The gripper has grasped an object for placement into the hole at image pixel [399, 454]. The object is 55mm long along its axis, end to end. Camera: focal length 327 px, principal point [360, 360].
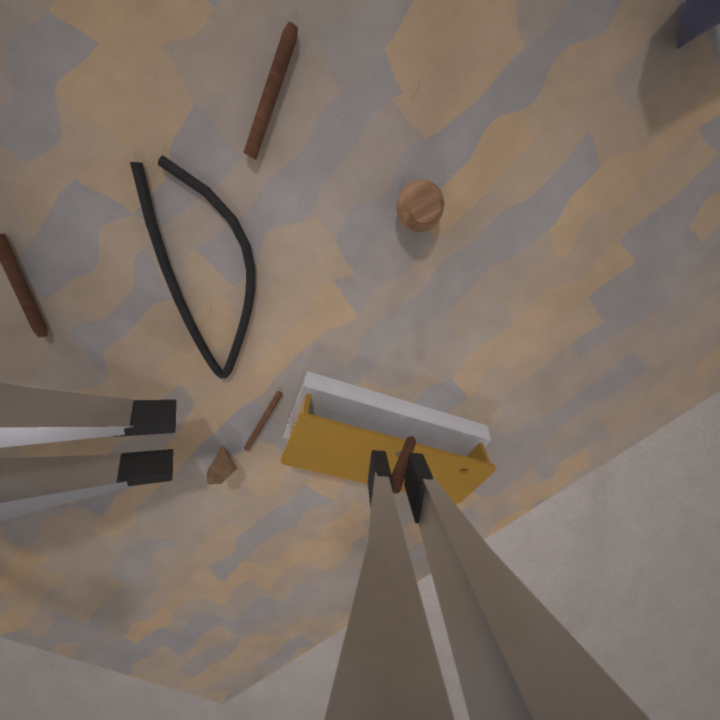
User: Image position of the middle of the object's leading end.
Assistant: [411, 439]

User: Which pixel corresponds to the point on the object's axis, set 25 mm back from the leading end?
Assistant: [405, 457]

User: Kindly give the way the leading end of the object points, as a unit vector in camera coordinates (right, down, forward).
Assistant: [0.30, -0.18, 0.94]

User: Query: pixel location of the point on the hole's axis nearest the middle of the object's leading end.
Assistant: [400, 457]

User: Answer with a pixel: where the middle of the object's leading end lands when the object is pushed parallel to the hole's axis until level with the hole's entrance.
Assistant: [411, 436]

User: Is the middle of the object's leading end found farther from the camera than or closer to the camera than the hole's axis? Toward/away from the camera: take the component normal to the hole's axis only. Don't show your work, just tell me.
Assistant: Closer

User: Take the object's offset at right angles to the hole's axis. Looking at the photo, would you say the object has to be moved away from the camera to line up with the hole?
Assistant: Yes

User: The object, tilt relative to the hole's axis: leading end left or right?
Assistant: Right

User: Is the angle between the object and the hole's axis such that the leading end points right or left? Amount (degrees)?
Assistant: 13 degrees right

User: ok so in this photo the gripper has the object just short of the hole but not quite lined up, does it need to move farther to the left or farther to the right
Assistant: farther to the left

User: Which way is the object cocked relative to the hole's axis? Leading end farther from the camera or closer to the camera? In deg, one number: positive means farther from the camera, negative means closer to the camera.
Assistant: +29

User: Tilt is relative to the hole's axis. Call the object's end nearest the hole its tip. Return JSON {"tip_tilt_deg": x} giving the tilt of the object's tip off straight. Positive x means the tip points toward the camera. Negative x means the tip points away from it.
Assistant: {"tip_tilt_deg": -29}
